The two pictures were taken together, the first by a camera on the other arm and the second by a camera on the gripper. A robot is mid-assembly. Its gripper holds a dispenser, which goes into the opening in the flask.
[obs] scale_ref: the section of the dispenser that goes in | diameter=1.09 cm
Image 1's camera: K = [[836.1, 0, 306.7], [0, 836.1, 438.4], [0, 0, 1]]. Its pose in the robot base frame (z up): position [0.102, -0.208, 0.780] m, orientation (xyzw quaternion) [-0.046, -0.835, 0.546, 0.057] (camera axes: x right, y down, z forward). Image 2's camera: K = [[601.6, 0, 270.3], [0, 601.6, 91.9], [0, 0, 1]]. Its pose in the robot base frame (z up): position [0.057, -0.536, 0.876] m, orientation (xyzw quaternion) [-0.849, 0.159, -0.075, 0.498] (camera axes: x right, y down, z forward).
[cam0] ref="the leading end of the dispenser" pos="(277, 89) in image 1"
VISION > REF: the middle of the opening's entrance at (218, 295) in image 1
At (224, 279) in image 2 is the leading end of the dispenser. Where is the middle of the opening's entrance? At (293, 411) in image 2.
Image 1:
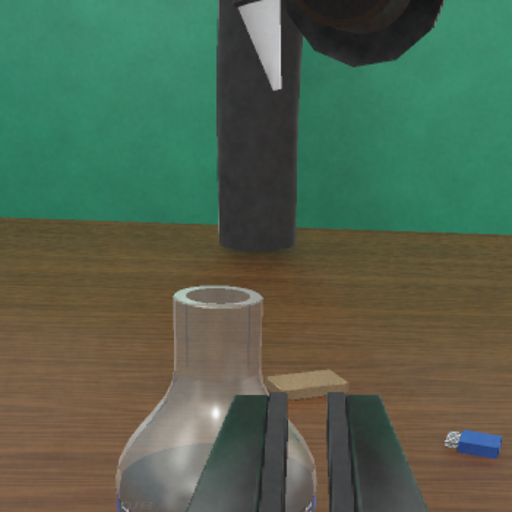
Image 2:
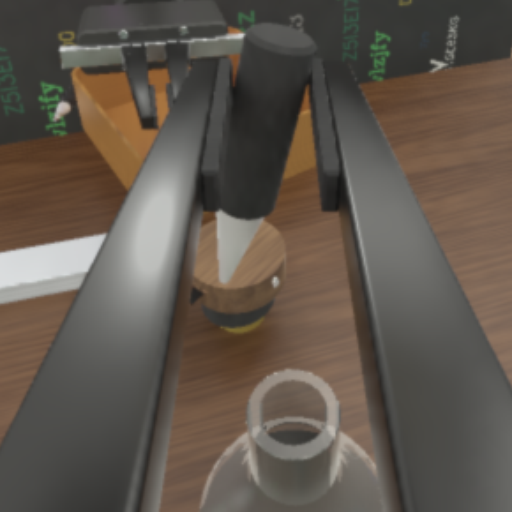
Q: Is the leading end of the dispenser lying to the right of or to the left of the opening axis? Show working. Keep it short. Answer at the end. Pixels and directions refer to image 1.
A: Tip at (277, 89), opening at (218, 295)
Gap along the axis ≈ 55.0 mm
Pushed straight in, it lands at (271, 296)
Its miss has a component of 53.4 px to the right
Scale that way ≈ 3.5 px/mm
Offset = 53.4 / 3.5 = 15.3 mm
Answer: right
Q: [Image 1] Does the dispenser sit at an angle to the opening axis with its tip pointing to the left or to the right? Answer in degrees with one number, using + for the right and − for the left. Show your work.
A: Tip at (277, 89)
10 mm back along its center line: (268, 48)
If it were straight, that would be at (278, 47)
The difference has a component of 9.9 px to the left
At about 3.9 px/mm, that's 9.9 / 3.9 = 2.5 mm
Its back end leans asin(2.5 / 10) = 14° that way, so its tip points to the right
Answer: 14
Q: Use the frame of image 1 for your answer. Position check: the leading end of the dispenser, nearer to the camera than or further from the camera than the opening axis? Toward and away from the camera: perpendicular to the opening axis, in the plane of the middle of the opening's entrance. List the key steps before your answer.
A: Image 1: tip at (277, 89), opening at (218, 295)
Image 2: tip at (224, 279), opening at (293, 411)
Let g be the gap along the axis, d the offset away from image 1's camera, and s the offset to the right in image 1
s ≈ 15.3 mm
In image 1 it looks 53.5 mm out along the axis: 0.97 g + 0.24 d - 0.01 s = 53.5
In image 2 it looks 25.3 mm out along the axis: 0.54 g - 0.81 d - 0.24 s = 25.3
Solving: g = 55.1 mm, d = 1.0 mm
Answer: further
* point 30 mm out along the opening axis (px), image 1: (218, 186)
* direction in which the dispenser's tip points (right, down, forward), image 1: [0.21, 0.89, 0.41]
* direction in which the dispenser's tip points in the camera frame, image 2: [-0.21, 0.89, 0.41]
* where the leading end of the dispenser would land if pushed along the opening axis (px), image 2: (238, 430)
